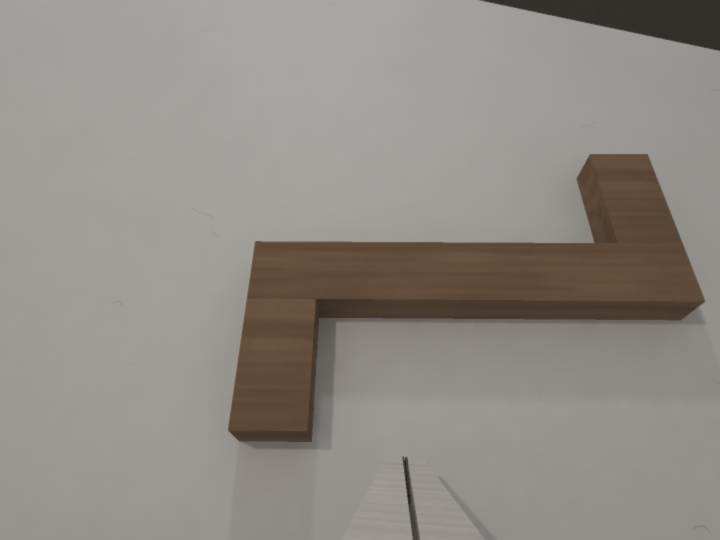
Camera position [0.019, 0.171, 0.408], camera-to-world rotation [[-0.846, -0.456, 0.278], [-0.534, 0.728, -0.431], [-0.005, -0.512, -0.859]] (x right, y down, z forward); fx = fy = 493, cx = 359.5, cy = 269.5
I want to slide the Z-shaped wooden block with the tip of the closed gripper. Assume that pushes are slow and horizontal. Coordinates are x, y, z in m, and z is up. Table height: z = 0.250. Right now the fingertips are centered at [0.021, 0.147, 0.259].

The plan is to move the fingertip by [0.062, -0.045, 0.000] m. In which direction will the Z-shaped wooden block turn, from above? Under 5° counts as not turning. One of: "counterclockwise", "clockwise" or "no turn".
clockwise

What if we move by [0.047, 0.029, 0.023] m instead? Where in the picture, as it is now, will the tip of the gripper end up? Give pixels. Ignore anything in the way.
[180, 458]
